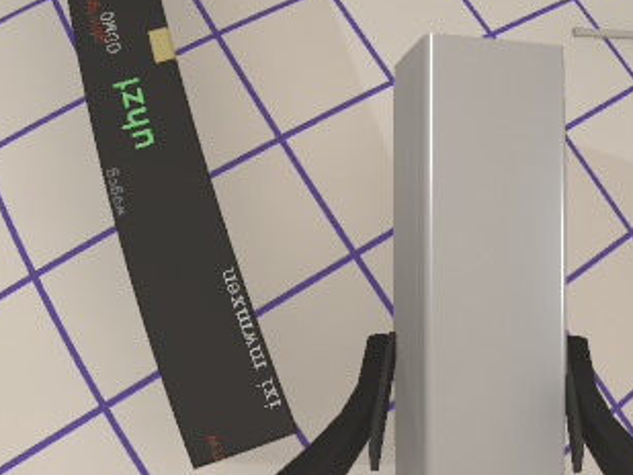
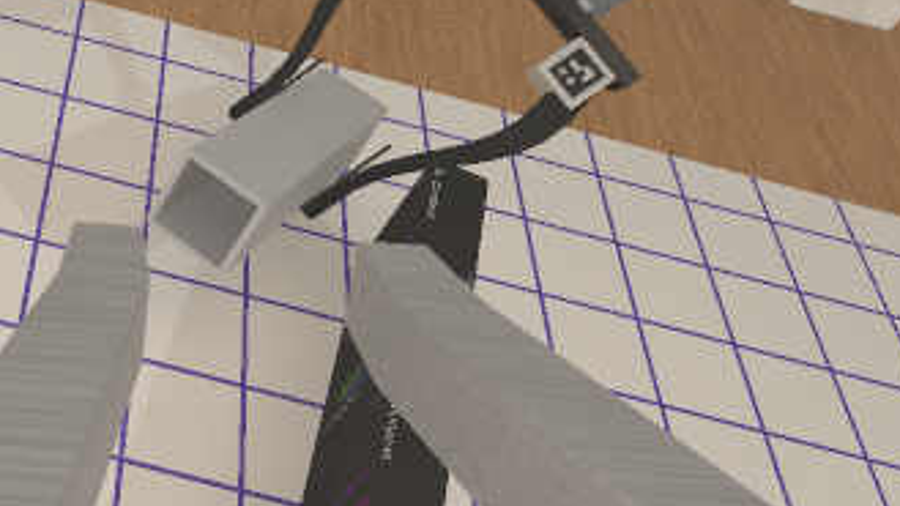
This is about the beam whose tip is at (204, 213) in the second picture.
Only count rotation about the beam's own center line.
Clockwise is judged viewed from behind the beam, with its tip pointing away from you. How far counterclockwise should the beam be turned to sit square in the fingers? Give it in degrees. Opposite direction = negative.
+19
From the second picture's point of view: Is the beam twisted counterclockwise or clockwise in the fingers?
counterclockwise
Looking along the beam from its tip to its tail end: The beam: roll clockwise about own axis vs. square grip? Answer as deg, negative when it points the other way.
-19
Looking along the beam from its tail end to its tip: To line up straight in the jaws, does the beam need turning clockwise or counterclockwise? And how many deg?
19° counterclockwise
